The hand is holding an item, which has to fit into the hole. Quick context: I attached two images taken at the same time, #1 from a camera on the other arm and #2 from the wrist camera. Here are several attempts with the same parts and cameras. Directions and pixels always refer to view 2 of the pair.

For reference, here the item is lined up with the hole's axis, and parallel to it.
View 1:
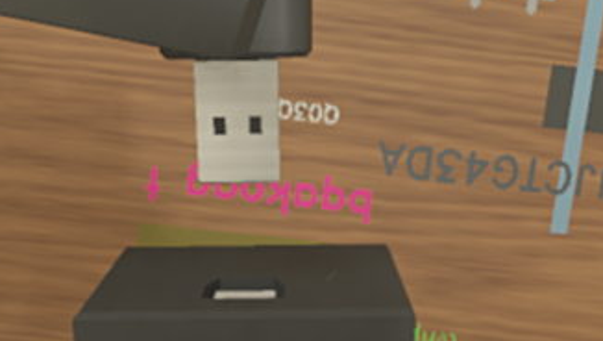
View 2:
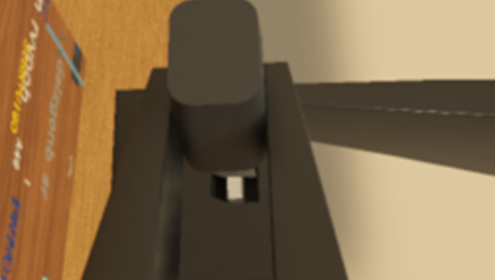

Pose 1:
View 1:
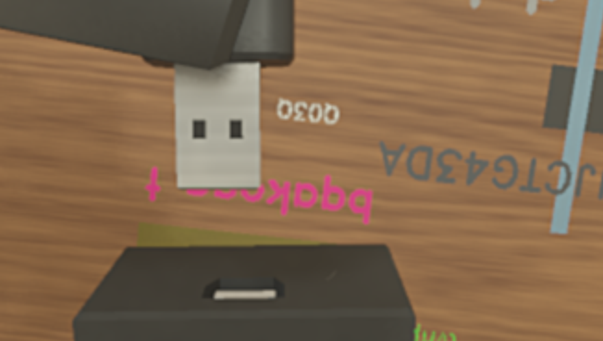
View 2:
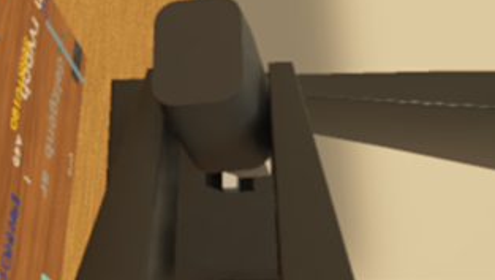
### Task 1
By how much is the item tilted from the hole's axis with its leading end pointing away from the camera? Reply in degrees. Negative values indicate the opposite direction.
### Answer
-1

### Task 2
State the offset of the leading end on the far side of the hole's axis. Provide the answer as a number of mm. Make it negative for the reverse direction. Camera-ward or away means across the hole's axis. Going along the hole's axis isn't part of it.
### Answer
-2

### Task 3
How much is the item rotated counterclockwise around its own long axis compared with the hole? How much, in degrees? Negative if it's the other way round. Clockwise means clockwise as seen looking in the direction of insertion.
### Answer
0
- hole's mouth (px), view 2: (229, 167)
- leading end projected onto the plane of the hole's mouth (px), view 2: (248, 177)
